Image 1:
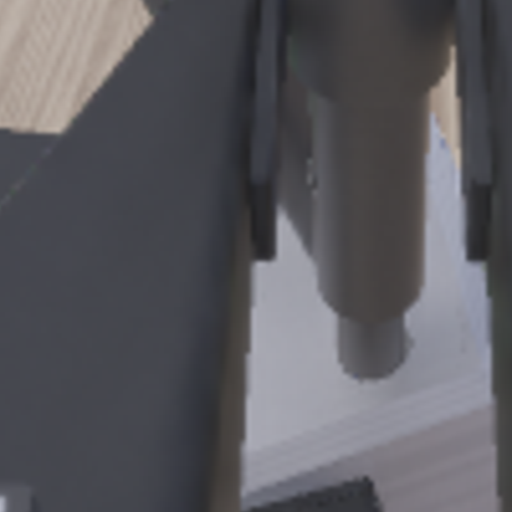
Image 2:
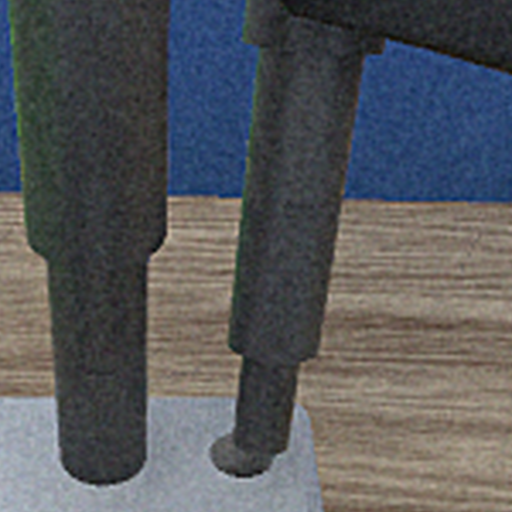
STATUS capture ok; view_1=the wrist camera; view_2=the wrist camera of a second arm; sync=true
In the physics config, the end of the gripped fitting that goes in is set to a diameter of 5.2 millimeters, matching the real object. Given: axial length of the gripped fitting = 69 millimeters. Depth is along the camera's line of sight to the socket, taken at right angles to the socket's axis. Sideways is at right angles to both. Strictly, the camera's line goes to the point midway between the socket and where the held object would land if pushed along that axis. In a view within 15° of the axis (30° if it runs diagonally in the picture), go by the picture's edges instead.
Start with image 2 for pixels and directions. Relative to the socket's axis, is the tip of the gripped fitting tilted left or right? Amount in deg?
left, 1°
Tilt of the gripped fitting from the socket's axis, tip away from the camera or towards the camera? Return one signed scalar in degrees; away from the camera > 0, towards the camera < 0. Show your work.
If it were straight, the gripped fitting would be seen about 46° from end-on
It's seen about 66° from end-on
Its rear end leans 66 - 46 = 20° away from the camera, so its tip points towards the camera
Final answer: -20
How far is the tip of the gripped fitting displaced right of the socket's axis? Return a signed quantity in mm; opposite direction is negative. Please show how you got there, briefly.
Tip at (260, 443), socket at (241, 454)
Gap along the axis ≈ 1.6 mm
Pushed straight in, it lands at (258, 456)
Its miss has a component of 16.8 px right
Scale that way ≈ 10.89 px/mm
Offset = 16.8 / 10.89 = 1.5 mm
Final answer: +1.5
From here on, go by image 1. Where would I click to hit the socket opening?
(375, 349)
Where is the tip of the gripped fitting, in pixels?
(370, 353)
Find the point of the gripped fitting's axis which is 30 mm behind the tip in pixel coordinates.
(370, 82)
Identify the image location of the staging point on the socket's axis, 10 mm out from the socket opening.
(333, 274)
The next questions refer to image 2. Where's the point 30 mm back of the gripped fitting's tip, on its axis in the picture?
(306, 89)
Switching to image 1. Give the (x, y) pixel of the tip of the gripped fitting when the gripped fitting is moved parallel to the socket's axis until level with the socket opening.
(376, 365)
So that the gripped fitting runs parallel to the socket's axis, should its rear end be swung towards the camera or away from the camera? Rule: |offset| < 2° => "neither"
away
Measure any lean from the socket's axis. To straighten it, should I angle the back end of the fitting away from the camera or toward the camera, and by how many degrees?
Away from the camera, 8 degrees
